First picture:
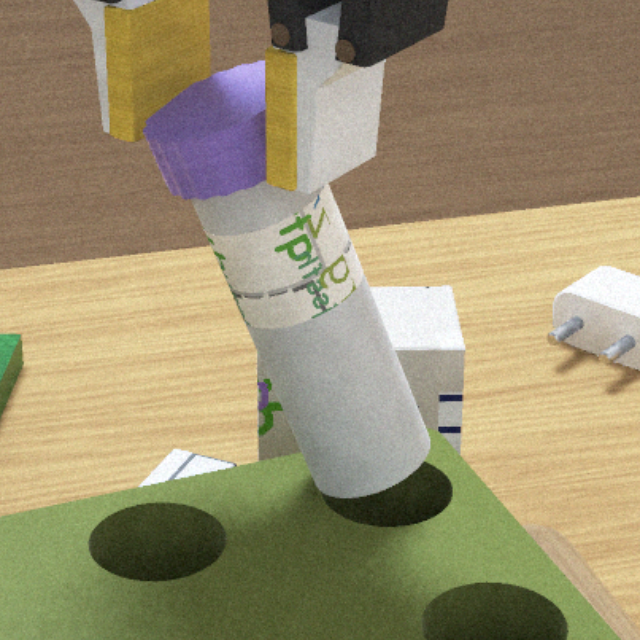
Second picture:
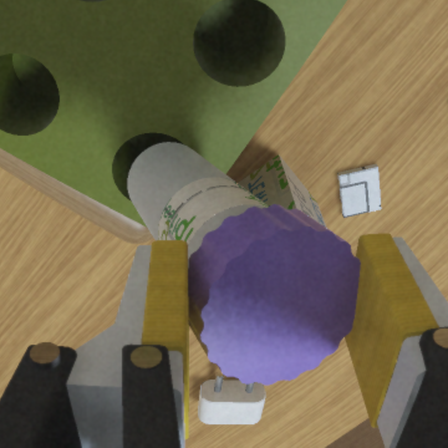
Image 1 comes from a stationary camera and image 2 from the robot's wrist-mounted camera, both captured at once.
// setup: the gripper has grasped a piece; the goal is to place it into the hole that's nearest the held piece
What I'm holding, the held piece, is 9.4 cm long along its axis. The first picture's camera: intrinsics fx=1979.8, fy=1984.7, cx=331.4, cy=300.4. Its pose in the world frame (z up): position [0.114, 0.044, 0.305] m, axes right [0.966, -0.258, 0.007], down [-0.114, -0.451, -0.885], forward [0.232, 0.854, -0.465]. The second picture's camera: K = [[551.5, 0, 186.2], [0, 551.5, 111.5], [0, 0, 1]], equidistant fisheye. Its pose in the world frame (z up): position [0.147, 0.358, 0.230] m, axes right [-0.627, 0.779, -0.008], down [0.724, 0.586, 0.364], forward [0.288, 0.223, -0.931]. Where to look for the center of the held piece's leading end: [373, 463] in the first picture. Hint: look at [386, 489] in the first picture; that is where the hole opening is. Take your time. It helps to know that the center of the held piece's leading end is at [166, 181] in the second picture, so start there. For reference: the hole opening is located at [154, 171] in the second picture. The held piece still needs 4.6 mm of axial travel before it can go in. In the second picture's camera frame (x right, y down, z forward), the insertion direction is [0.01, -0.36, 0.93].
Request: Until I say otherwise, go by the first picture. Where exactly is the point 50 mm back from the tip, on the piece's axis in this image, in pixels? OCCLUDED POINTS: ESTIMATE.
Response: [296, 278]
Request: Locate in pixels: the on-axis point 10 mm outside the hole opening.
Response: [387, 451]
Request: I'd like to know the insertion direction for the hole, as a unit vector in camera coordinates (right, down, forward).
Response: [-0.01, 0.89, 0.46]
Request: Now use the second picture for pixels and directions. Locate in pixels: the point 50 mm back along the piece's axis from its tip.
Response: [213, 232]
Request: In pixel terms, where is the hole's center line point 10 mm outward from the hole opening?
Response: [152, 185]
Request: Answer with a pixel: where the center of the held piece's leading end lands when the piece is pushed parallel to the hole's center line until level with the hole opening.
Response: [167, 175]
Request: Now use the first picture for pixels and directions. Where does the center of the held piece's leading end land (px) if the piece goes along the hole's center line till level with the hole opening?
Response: [373, 480]
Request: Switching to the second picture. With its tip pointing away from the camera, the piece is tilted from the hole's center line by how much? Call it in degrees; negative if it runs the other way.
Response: 14
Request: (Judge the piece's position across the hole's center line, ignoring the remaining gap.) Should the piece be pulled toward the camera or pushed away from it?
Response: pulled
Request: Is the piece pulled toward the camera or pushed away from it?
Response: pushed
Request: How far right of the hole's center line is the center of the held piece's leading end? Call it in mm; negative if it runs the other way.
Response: 4.7
